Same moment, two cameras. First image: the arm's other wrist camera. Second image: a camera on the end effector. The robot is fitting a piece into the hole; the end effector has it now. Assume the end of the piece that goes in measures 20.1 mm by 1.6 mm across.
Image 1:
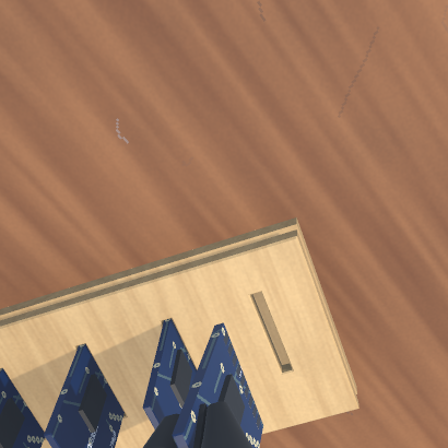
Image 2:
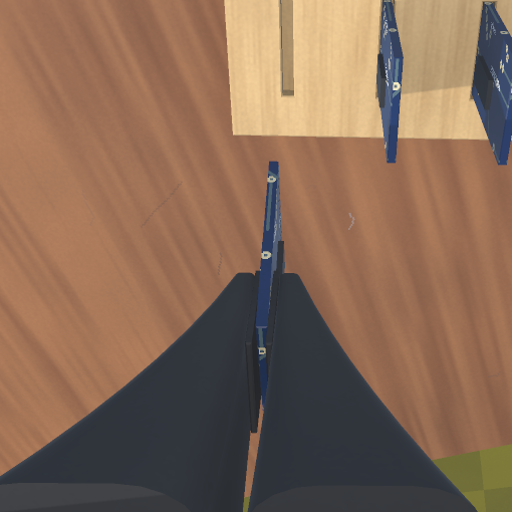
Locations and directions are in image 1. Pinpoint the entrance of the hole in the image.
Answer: (271, 334)
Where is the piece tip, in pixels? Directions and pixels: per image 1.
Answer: (239, 376)
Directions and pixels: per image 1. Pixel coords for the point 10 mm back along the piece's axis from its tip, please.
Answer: (232, 404)
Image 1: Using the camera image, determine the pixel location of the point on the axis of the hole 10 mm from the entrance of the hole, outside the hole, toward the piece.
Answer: (270, 360)
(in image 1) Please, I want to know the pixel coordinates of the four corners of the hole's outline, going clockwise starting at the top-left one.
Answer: (249, 295), (260, 292), (292, 370), (281, 373)
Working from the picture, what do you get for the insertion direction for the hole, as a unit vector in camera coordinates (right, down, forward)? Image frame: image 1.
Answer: [-0.01, -0.56, 0.83]
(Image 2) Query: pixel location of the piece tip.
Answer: (276, 205)
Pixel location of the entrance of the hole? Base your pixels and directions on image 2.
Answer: (287, 49)
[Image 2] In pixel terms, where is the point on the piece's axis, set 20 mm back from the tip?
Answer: (270, 289)
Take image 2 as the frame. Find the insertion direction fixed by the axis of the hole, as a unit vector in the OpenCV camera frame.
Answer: [-0.01, -0.56, 0.83]
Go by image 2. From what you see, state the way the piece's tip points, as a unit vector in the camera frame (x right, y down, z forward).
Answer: [-0.02, -0.69, 0.72]
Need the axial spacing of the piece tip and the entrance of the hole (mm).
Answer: 36.6
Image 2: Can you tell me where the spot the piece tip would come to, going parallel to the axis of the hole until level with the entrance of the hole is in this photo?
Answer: (287, 116)
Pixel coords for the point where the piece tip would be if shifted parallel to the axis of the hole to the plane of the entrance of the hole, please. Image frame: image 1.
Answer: (248, 274)
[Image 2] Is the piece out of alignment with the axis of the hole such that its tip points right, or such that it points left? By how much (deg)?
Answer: 2.3° left
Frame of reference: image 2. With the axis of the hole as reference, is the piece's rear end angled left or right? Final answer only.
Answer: Right
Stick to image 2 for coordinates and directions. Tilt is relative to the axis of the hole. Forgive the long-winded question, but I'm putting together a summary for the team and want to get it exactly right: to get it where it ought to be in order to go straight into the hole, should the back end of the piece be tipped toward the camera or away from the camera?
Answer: Toward
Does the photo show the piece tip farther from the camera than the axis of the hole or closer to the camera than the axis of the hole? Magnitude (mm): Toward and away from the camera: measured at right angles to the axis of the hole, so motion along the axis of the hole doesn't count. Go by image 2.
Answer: 15.1 mm farther
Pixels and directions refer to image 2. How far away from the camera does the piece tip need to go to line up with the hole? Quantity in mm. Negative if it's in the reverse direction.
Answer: -15.1
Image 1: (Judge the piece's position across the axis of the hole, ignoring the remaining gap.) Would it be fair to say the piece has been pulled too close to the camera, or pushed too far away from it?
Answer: pulled
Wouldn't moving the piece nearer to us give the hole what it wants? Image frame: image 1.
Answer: No
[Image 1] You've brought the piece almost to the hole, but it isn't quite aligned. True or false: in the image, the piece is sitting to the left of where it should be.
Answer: True
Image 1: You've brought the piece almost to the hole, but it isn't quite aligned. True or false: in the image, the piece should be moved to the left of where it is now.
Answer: False
